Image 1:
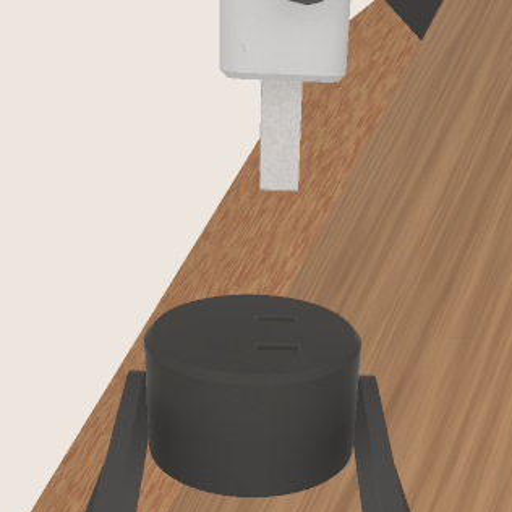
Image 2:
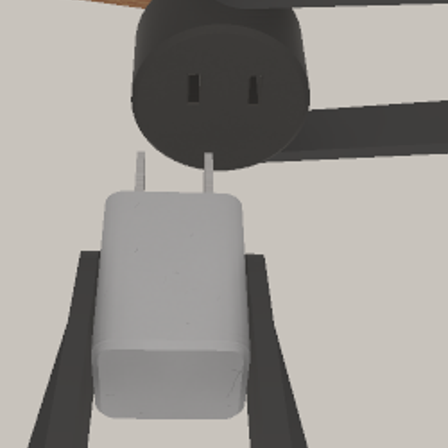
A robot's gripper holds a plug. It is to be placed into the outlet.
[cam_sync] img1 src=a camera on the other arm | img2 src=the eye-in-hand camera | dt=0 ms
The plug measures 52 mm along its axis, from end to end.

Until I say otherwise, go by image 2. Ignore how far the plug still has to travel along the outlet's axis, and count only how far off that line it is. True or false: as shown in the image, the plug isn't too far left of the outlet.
False

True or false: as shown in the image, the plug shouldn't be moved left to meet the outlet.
True

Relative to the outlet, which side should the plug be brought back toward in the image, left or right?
Right
